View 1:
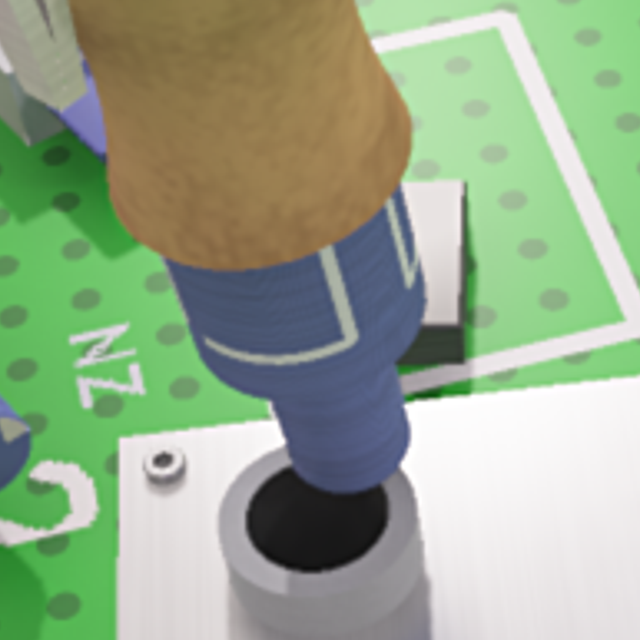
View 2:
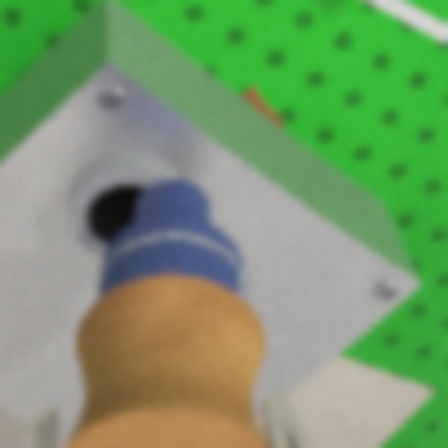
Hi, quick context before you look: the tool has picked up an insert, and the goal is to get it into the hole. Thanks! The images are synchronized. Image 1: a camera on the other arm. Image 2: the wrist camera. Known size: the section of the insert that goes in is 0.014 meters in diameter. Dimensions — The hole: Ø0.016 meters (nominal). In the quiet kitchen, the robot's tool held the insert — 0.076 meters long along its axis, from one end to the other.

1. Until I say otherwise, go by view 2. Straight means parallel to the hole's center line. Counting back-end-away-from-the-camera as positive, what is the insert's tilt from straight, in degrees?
-2 degrees
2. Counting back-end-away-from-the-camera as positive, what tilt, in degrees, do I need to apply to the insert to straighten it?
2 degrees
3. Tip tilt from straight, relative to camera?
2° away from the camera.
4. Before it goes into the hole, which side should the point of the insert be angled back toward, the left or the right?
It should be angled back toward the left.
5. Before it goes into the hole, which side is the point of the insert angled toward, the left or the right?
It's angled toward the right.
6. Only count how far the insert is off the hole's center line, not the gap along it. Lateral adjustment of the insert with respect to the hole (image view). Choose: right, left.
Left
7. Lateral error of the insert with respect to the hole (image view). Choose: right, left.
Right
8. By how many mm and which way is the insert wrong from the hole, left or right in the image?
9 mm right
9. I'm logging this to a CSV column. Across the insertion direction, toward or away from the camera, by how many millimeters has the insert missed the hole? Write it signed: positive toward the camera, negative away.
2
